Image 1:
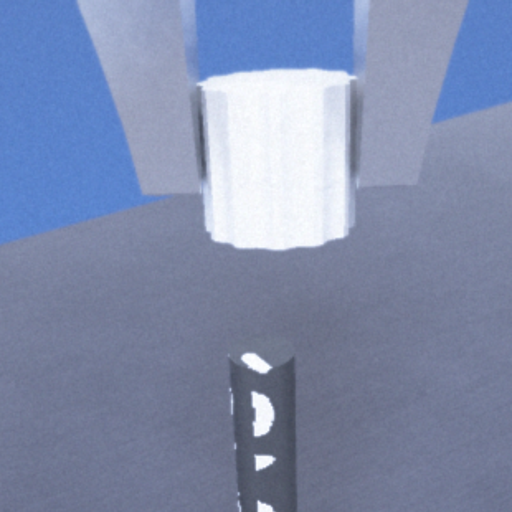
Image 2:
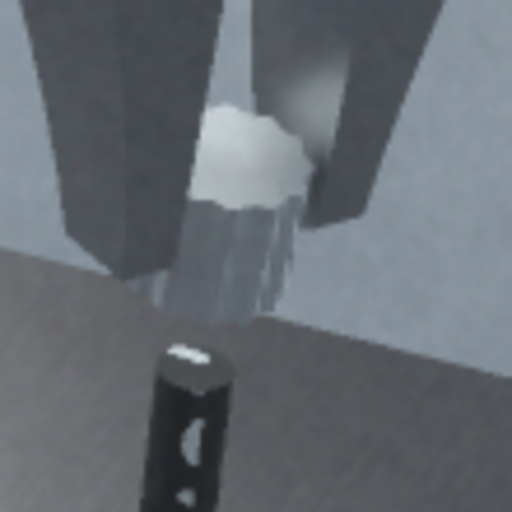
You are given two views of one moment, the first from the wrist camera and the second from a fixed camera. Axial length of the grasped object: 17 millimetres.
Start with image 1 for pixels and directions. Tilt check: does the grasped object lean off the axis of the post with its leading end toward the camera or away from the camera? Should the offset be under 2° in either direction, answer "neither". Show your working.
If it were straight, the grasped object would be seen about 67° from end-on
It's seen about 74° from end-on
Its back end leans 74 - 67 = 7° away from the camera, so its leading end points toward the camera
Answer: Toward
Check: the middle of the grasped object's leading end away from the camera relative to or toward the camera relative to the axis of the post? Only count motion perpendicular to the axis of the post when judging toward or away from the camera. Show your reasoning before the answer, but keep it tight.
Image 1: leading end at [280, 226], post at [261, 351]
Image 2: leading end at [203, 273], post at [195, 367]
Let g be the gap along the axis, d the offset away from image 1's camera, and s the offset to the right in image 1
s ≈ 3.0 mm
In image 1 it looks 15.3 mm out along the axis: 0.86 g + 0.51 d - 0.01 s = 15.3
In image 2 it looks 10.6 mm out along the axis: 0.83 g - 0.44 d - 0.34 s = 10.6
Solving: g = 15.8 mm, d = 3.4 mm
Answer: Away
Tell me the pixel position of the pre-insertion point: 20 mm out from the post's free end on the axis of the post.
[255, 205]
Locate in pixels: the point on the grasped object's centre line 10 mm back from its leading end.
[277, 142]
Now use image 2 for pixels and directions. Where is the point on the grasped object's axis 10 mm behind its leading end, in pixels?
[219, 204]
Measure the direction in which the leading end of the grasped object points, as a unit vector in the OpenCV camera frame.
[-0.12, 0.79, 0.60]
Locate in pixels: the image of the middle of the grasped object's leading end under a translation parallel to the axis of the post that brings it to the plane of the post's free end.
[189, 389]
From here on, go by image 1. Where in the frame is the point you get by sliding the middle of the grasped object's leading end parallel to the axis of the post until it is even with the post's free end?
[282, 338]
